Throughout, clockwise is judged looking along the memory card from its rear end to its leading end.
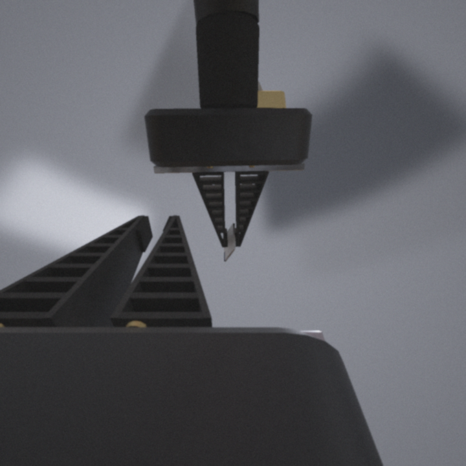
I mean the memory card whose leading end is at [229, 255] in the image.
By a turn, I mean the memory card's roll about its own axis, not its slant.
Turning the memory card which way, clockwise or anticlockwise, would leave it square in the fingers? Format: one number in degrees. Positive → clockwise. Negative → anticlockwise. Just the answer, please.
22.3
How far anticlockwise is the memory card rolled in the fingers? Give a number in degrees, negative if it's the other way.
22.3
